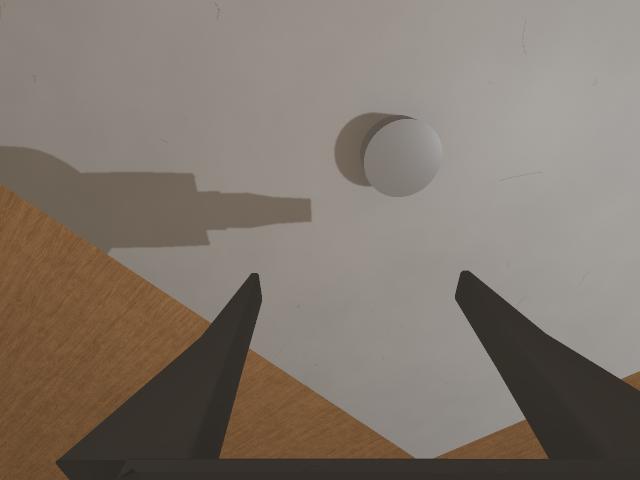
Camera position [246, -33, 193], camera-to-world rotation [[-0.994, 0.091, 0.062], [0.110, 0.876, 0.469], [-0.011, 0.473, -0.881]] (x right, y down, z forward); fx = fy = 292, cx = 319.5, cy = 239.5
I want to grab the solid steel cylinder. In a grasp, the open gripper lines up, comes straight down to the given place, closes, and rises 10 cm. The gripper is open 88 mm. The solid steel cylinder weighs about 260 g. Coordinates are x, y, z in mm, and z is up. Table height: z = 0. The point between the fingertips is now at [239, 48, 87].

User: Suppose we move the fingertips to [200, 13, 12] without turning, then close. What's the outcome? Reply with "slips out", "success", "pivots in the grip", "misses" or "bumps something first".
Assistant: success

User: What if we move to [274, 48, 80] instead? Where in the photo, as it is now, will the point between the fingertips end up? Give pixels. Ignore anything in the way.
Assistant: [282, 281]

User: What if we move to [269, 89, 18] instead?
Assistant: [309, 275]

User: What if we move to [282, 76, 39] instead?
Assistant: [285, 279]

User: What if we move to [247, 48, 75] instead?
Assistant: [339, 270]
